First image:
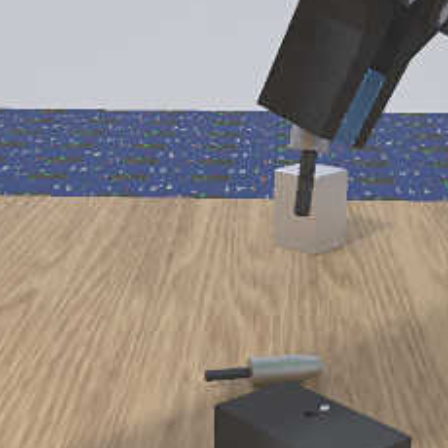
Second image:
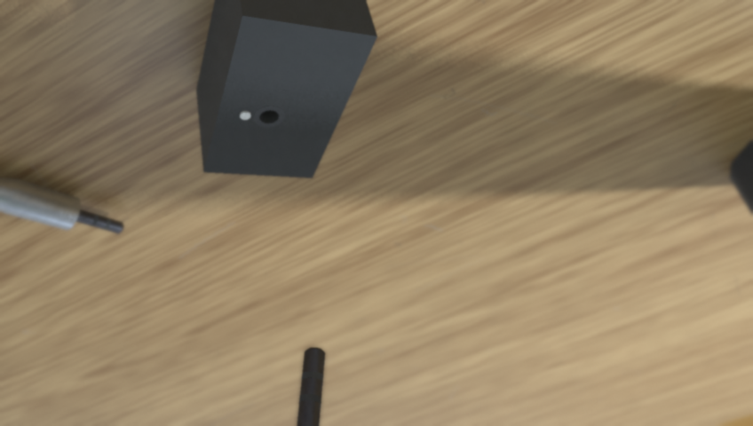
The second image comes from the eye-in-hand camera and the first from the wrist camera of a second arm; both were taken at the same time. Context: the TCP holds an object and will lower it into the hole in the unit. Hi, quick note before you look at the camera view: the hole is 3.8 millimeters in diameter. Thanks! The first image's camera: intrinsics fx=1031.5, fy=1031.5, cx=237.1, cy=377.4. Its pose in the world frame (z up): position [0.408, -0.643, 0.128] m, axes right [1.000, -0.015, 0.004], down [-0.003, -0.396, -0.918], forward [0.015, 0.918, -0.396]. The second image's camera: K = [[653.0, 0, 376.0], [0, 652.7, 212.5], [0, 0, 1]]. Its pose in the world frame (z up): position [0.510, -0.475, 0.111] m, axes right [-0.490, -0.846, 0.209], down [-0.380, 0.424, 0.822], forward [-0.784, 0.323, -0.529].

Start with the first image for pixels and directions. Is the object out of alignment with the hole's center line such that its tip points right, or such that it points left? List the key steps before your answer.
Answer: Tip at (301, 216)
10 mm back along its center line: (307, 169)
If it were straight, that would be at (302, 170)
The difference has a component of 4.7 px right
At about 4.67 px/mm, that's 4.7 / 4.67 = 1.0 mm
Its tail end leans asin(1.0 / 10) = 6° that way, so its tip points left
Answer: Left

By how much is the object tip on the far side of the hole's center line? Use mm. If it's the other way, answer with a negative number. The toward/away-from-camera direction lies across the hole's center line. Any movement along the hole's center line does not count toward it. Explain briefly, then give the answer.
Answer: The first image: tip at (301, 216), hole at (310, 414)
The second image: tip at (315, 349), hole at (269, 116)
Let g be the gap along the axis, d the offset away from the first image's camera, and s the offset to the right in the first image
s ≈ -3.5 mm
In the first image it looks 43.0 mm out along the axis: 0.9 g + 0.43 d = 43.0
In the second image it looks 1.2 mm across the axis (right is positive): -0.89 d - 0.45 s = 1.2
Solving: g = 47.6 mm, d = 0.4 mm
Answer: 0.4

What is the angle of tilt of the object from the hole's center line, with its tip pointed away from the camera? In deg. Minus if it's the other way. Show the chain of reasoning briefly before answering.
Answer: If it were straight, the object would be seen about 76° from end-on
It's seen about 89° from end-on
Its tail end leans 89 - 76 = 13° away from the camera, so its tip points toward the camera
Answer: -13
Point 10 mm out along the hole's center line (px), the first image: (311, 375)
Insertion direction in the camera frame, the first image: [0.00, 0.92, 0.40]
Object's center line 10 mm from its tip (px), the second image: (309, 412)
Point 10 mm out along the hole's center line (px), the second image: (275, 156)
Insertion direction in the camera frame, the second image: [-0.21, -0.82, 0.53]
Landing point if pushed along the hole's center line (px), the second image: (277, 127)
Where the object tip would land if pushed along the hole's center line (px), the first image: (295, 413)
